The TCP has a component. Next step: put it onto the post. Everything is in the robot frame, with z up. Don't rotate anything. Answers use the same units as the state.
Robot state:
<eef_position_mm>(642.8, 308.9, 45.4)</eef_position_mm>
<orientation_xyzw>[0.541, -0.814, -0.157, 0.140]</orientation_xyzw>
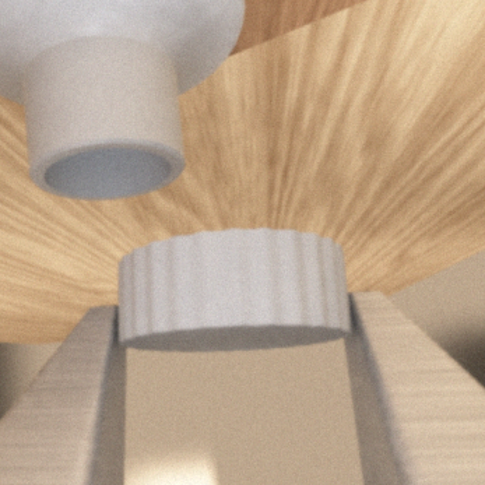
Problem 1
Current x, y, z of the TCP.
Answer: (642.8, 308.9, 45.4)
